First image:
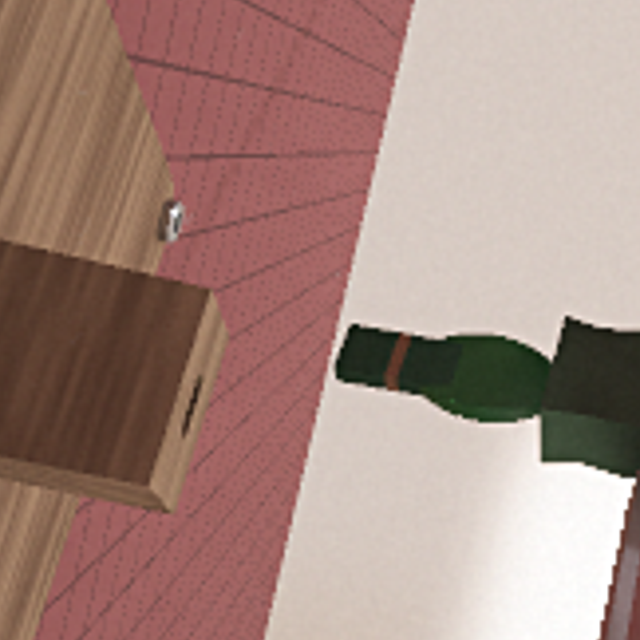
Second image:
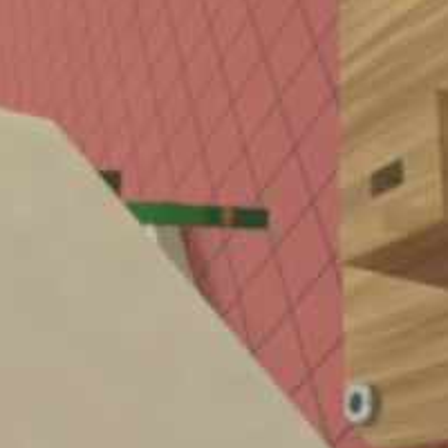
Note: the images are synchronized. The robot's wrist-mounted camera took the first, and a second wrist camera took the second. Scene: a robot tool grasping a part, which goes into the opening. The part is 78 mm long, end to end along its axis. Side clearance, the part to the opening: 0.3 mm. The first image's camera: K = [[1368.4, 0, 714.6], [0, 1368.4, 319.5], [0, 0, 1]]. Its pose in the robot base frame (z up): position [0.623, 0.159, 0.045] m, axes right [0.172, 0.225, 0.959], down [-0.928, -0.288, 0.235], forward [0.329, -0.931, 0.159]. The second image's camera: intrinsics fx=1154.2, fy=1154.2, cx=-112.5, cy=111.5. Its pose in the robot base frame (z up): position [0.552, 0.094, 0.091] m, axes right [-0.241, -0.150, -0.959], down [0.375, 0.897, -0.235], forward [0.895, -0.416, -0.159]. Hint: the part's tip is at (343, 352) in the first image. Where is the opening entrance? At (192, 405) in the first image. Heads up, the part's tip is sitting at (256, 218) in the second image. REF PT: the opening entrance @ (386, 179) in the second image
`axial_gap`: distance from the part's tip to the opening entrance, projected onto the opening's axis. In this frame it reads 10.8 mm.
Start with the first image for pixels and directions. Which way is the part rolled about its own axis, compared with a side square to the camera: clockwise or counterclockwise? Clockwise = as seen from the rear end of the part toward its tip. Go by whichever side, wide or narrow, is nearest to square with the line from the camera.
Clockwise

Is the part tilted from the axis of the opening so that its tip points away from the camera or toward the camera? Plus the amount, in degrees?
10.2° away

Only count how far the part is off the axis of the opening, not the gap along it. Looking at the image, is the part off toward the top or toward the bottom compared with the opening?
It's off toward the top of the image.

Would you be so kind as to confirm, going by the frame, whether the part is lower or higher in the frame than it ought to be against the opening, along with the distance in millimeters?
Higher, 6.8 mm

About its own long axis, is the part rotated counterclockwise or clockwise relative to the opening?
Clockwise

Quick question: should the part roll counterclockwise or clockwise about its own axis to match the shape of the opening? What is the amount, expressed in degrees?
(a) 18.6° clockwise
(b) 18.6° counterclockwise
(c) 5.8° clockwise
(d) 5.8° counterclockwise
b

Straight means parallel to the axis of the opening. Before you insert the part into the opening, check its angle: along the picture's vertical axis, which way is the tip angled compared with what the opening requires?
Down

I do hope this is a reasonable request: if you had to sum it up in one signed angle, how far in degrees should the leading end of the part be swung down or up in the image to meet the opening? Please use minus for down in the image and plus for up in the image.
+2.5°

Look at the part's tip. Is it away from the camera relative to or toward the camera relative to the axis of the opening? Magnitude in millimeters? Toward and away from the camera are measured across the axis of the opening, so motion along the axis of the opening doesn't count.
3.5 mm toward

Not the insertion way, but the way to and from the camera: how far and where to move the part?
3.5 mm farther from the camera

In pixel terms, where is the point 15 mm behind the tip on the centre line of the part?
(527, 385)

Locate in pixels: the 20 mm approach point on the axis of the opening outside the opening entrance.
(437, 459)

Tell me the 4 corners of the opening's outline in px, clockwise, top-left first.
(199, 370), (203, 379), (184, 440), (179, 432)

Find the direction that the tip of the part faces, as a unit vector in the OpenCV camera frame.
[-0.98, -0.18, 0.01]

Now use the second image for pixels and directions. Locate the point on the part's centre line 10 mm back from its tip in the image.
(166, 213)

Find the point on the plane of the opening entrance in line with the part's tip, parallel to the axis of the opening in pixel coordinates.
(351, 241)

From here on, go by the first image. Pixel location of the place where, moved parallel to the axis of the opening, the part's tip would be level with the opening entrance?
(206, 320)

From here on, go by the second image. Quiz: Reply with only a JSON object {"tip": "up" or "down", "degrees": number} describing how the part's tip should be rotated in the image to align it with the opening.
{"tip": "down", "degrees": 9.5}

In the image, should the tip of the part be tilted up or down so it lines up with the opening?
down

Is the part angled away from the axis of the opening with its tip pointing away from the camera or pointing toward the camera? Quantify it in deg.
4.4° away
